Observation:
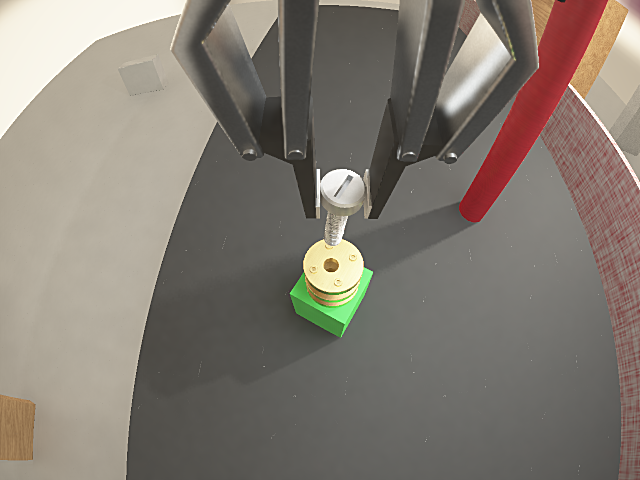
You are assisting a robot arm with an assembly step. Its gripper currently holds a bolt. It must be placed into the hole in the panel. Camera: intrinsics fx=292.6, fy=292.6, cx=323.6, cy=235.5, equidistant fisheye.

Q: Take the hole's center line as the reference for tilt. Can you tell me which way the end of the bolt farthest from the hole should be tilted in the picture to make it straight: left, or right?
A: Left
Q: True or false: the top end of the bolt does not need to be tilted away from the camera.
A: False
